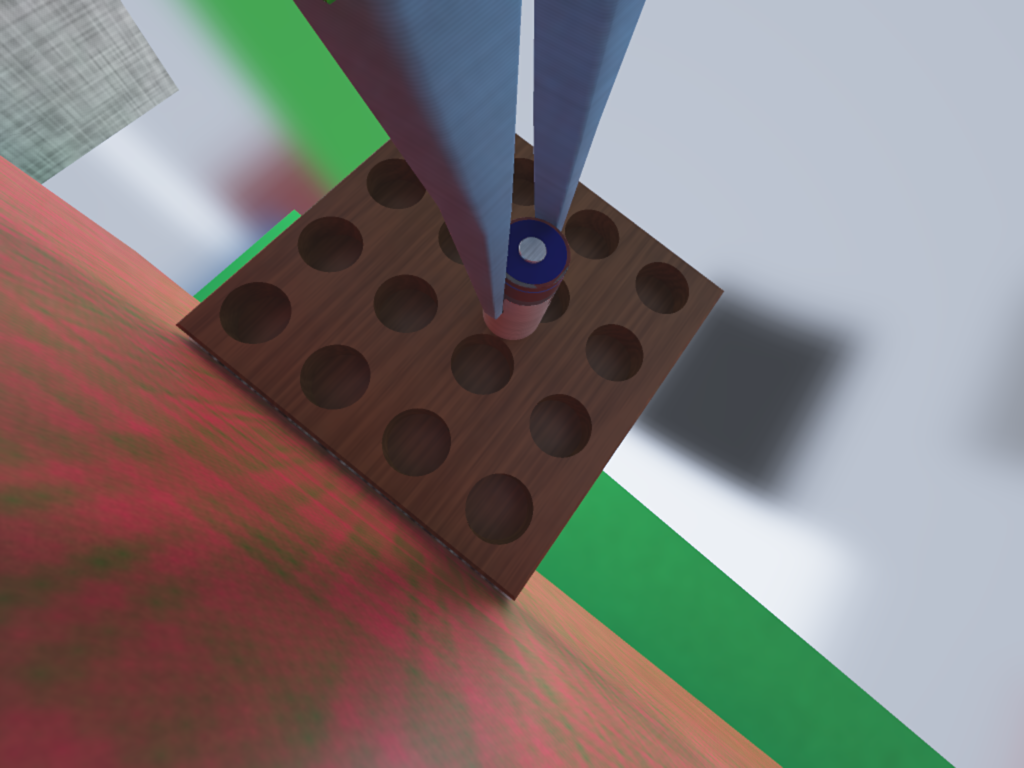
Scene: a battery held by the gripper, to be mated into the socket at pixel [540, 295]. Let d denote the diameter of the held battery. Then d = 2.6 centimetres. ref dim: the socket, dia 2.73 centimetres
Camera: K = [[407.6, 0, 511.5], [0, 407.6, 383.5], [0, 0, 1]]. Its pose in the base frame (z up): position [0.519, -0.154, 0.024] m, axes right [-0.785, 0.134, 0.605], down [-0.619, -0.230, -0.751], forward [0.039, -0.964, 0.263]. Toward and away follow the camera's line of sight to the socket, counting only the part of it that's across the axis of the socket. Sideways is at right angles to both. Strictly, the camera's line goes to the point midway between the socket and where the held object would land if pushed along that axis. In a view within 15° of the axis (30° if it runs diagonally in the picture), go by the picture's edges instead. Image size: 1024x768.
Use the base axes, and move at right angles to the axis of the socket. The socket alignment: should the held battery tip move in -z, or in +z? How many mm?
+z, 16.0 mm
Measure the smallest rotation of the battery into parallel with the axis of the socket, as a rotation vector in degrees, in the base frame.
[0, 0, 0]
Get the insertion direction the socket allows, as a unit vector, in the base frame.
[0.00, -1.00, 0.00]
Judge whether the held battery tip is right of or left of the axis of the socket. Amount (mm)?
Left, 9.2 mm
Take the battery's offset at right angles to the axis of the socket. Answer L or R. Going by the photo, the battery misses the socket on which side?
L
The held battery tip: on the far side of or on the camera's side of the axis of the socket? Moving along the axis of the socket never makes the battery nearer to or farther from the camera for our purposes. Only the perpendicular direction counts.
Camera's side
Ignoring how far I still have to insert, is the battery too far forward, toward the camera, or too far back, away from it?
It's too far forward.
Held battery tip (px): (511, 312)
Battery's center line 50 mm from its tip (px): (532, 251)
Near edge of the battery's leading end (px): (501, 337)
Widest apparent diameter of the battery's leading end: 58 px
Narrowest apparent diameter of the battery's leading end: 54 px
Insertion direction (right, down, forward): [-0.13, 0.23, 0.96]
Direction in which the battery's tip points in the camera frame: [-0.13, 0.23, 0.96]
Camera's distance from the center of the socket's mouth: 19.1 cm
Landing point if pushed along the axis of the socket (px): (511, 313)
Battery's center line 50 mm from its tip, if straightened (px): (532, 251)
